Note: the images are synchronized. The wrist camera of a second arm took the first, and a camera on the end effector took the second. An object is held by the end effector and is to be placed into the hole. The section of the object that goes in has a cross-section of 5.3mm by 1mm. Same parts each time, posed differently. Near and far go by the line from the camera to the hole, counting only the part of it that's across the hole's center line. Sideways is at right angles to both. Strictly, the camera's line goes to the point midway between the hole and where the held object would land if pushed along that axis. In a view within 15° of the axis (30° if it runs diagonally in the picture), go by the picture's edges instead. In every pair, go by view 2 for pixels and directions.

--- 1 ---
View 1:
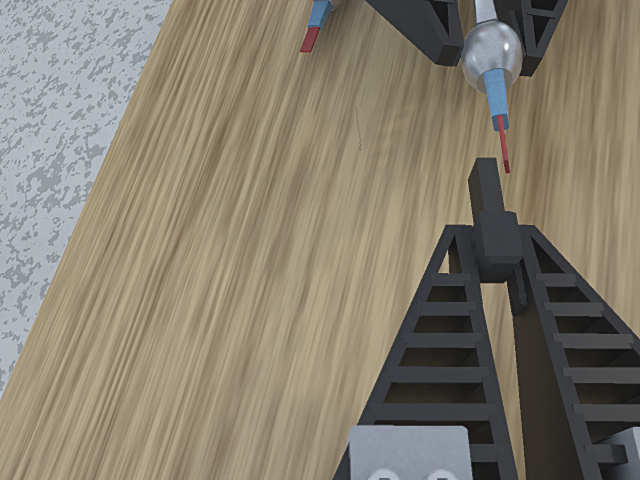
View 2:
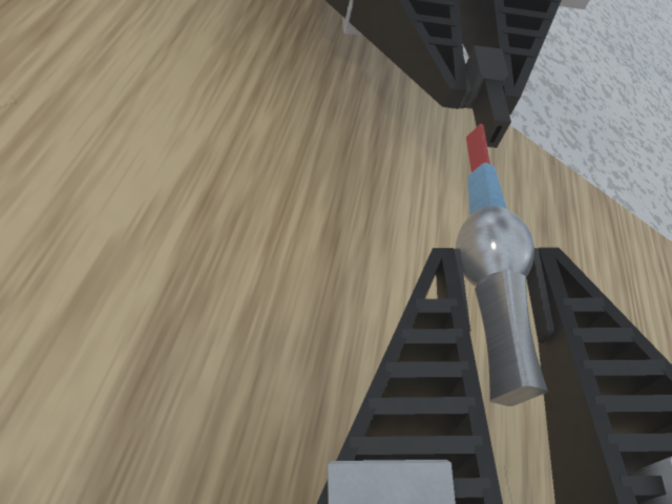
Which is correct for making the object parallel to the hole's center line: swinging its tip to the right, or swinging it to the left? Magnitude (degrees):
Left, 2°
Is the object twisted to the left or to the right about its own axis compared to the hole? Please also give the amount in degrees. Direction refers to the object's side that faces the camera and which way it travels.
Right, 21°
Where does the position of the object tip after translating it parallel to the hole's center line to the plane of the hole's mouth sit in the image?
[474, 130]
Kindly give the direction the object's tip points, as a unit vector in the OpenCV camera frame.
[0.00, -0.84, 0.55]

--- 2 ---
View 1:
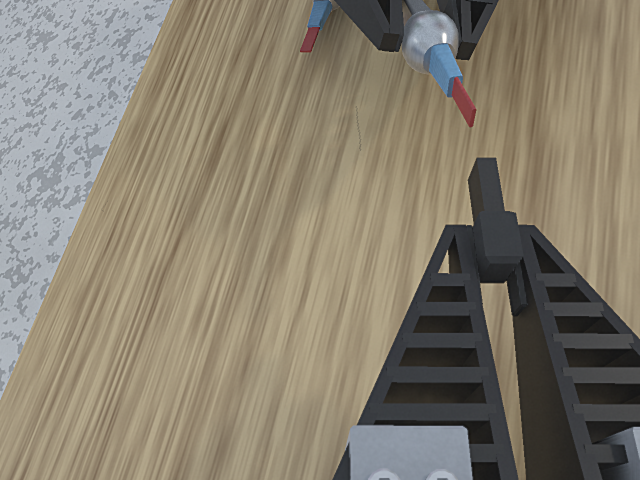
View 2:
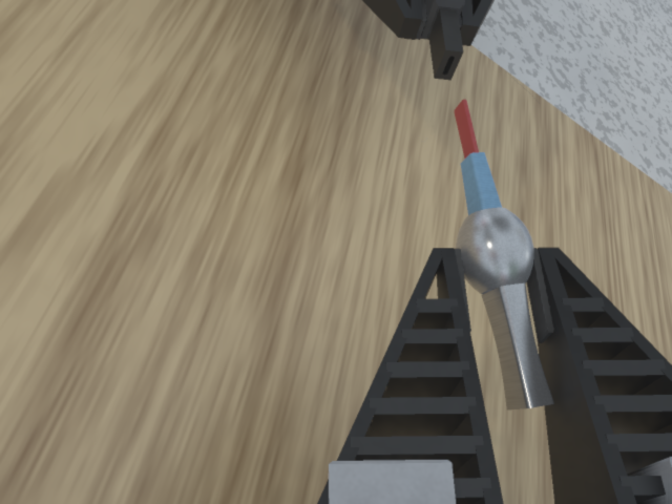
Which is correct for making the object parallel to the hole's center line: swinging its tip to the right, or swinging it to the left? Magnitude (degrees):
Right, 4°
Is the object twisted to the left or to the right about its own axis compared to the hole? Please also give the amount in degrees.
Right, 1°
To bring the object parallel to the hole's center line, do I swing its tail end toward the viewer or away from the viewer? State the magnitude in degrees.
Toward, 16°
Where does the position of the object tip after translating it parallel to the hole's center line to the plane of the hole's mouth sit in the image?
[453, 61]
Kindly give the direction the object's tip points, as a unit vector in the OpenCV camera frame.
[-0.16, -0.96, 0.24]

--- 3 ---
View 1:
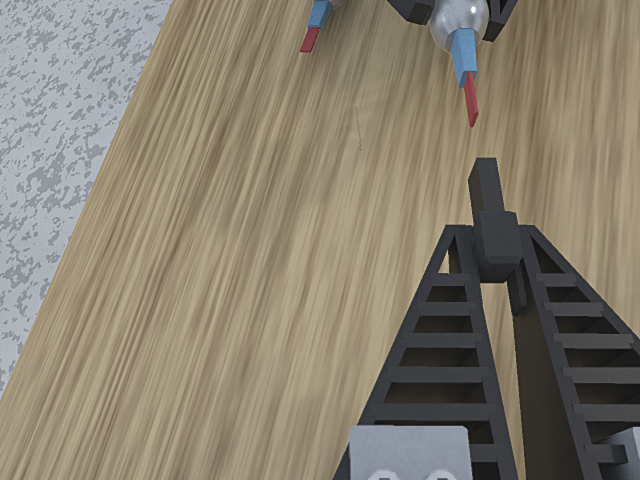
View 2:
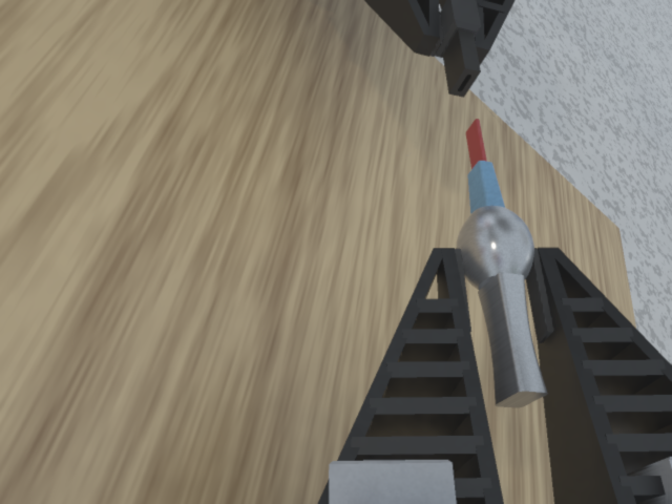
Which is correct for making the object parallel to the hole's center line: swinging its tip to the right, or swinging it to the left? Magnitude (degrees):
0°
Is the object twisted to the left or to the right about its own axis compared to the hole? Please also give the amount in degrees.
0°
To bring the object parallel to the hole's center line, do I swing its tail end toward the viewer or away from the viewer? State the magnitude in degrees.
0°
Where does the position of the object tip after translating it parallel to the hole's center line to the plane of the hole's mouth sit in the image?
[464, 83]
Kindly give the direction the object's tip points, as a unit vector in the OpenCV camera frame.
[-0.02, -0.86, 0.50]

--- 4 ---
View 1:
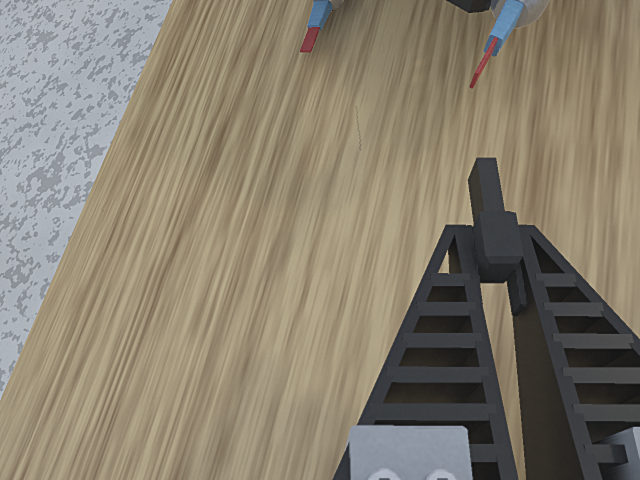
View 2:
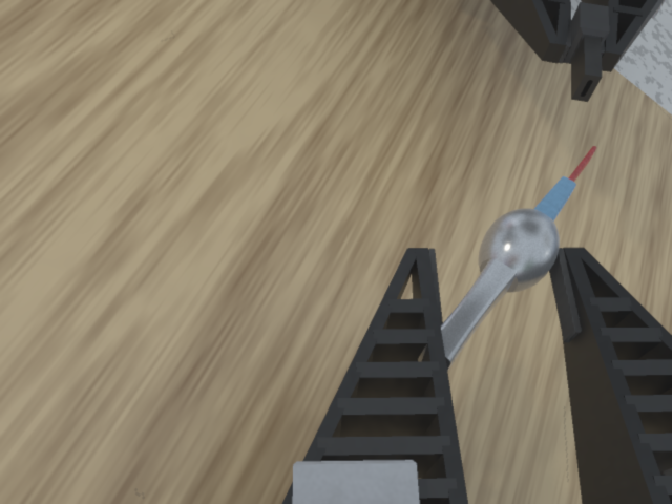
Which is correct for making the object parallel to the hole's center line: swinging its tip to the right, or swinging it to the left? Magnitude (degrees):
Left, 25°
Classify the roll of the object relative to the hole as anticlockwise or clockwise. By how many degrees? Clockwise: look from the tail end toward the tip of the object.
Anticlockwise, 2°
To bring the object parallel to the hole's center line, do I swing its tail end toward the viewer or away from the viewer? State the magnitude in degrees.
Away, 13°
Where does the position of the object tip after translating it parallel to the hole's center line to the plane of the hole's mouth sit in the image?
[589, 80]
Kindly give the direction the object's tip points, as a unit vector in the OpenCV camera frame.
[0.62, -0.66, 0.42]
